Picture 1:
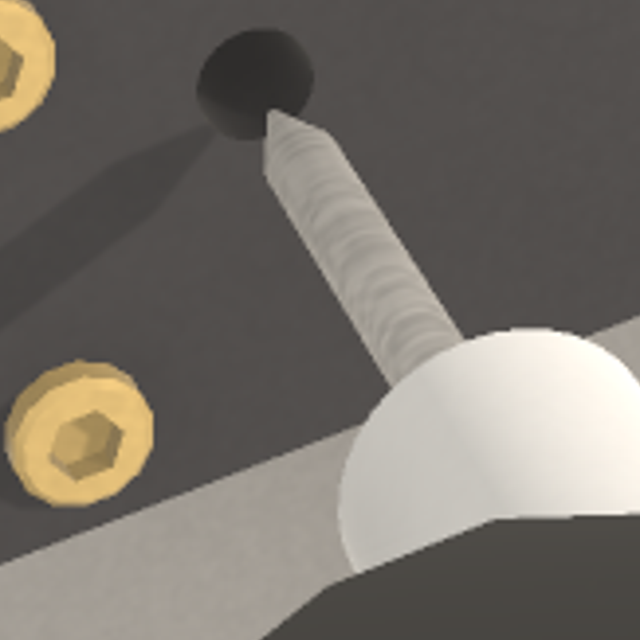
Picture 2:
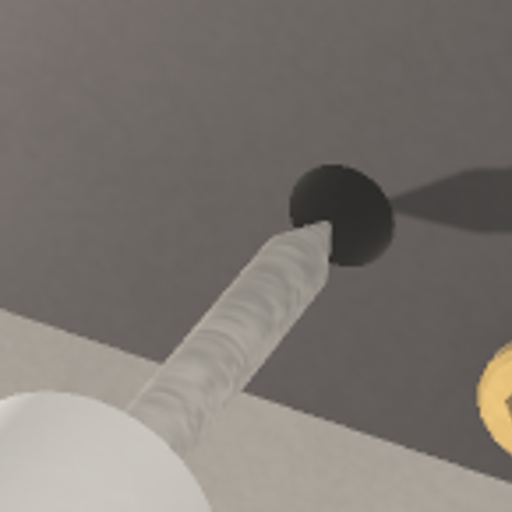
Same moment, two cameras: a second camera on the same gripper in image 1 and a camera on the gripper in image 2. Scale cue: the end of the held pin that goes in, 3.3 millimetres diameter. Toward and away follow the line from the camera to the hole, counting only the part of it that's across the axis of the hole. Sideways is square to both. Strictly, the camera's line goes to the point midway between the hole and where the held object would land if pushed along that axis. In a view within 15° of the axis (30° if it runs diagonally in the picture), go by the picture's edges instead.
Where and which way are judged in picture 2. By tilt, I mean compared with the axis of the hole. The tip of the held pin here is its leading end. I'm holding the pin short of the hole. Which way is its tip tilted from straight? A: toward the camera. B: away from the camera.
B
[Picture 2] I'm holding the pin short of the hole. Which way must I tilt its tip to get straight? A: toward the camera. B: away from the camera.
A
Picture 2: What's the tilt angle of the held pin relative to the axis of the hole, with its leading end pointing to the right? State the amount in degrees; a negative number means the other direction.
-2
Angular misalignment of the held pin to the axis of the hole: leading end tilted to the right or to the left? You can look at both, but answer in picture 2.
Left
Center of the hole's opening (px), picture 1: (255, 84)
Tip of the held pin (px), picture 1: (272, 114)
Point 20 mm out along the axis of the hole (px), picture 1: (398, 276)
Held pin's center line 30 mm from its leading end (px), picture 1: (480, 448)
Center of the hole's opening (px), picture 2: (341, 216)
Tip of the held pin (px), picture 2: (326, 225)
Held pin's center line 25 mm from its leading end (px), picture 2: (142, 451)
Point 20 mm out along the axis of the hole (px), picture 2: (185, 386)
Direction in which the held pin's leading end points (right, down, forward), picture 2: [0.48, -0.24, 0.85]
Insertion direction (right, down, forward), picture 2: [0.51, -0.24, 0.82]
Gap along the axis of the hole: 2.4 mm
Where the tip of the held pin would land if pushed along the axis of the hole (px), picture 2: (343, 207)
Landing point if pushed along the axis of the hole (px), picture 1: (257, 94)
